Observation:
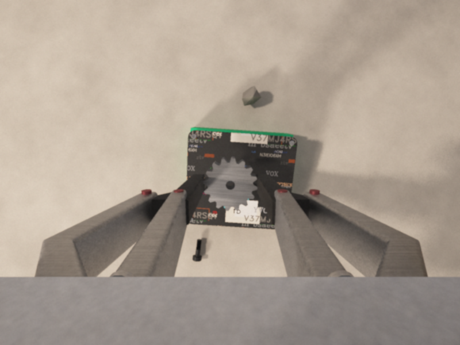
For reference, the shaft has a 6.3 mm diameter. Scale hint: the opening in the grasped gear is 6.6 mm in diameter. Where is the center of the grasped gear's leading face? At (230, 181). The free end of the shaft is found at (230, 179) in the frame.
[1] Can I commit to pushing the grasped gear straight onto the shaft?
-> Yes. It's lined up and straight, so guide it straight on.
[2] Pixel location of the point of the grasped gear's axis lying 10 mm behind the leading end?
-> (230, 184)
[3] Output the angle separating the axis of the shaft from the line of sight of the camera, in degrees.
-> 12
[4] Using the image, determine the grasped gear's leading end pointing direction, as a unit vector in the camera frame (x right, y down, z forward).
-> [0.00, -0.18, 0.98]
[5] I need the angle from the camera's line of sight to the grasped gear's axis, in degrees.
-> 13
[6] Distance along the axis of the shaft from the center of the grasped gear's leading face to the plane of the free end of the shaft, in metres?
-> Unclear from nearly end-on: about 0.000 to 0.012 m. A side view would help.
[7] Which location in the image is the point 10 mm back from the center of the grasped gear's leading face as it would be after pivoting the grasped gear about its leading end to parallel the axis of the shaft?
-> (230, 184)
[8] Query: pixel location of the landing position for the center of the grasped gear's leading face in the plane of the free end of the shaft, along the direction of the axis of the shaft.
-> (230, 179)
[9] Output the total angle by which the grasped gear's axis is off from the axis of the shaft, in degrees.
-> 0
